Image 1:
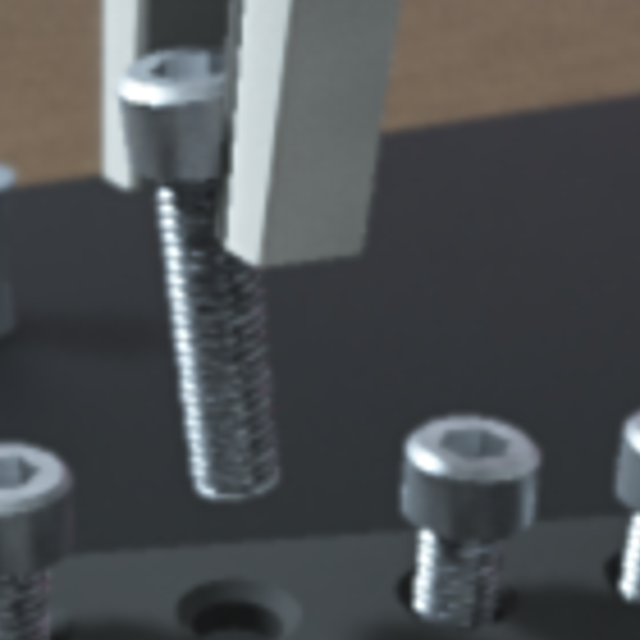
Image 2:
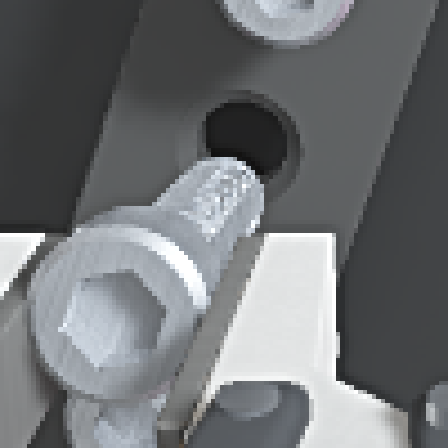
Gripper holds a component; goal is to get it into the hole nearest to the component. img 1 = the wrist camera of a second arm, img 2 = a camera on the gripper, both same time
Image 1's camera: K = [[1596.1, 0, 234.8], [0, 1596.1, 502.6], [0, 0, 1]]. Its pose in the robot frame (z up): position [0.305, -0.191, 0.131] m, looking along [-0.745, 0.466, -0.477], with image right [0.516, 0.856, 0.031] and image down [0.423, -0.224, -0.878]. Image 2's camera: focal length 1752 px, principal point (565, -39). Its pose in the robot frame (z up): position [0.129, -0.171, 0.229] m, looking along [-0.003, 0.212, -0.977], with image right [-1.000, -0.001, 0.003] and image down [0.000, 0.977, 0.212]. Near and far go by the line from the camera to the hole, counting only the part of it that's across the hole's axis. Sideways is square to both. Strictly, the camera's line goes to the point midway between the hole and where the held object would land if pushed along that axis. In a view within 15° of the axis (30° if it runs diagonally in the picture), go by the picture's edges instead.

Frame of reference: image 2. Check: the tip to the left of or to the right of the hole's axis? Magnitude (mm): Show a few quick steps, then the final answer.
Tip at (221, 199), hole at (238, 149)
Gap along the axis ≈ 17.4 mm
Pushed straight in, it lands at (248, 149)
Its miss has a component of 8.4 px right
Scale that way ≈ 8.35 px/mm
Offset = 8.4 / 8.35 = 1.0 mm
=> right, 1.0 mm
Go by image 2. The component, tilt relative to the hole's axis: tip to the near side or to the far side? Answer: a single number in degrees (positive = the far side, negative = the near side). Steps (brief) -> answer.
Tip at (221, 199)
30 mm back along its center line: (162, 265)
If it were straight, that would be at (160, 309)
The difference has a component of 38.0 px to the near side
At about 9.93 px/mm, that's 38.0 / 9.93 = 3.8 mm
Its rear end leans asin(3.8 / 30) = 7° that way, so its tip points to the far side
=> 7
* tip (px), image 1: (237, 479)
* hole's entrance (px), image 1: (238, 611)
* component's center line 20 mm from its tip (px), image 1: (220, 323)
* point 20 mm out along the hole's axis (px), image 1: (244, 463)
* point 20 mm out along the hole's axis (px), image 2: (206, 207)
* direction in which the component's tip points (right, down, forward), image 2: [-0.01, -0.07, 1.00]
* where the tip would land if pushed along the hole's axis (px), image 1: (233, 607)
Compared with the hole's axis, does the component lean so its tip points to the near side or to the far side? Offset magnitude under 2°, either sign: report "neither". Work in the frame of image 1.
far side
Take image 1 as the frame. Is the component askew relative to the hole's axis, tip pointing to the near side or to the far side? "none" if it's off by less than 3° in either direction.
far side
